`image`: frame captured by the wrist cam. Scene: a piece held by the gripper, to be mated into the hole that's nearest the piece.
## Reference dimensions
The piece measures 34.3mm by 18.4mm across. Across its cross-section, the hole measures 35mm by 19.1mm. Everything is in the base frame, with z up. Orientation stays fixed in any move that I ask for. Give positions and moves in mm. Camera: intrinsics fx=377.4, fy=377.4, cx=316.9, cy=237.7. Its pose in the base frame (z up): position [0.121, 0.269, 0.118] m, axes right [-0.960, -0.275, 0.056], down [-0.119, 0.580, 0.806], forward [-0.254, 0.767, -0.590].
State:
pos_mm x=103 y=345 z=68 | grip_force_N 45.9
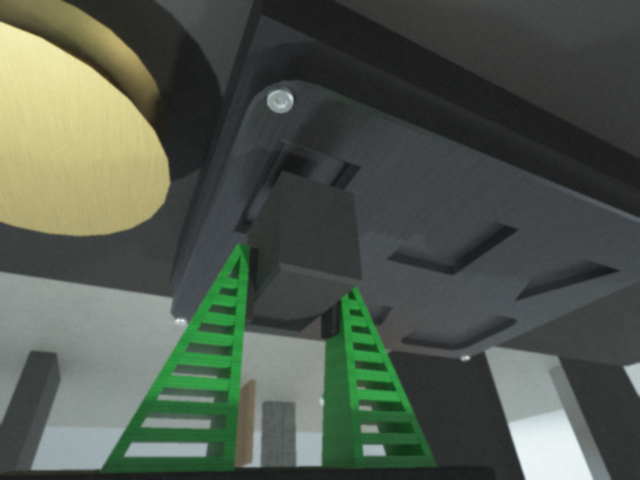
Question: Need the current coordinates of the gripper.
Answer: x=103 y=345 z=68
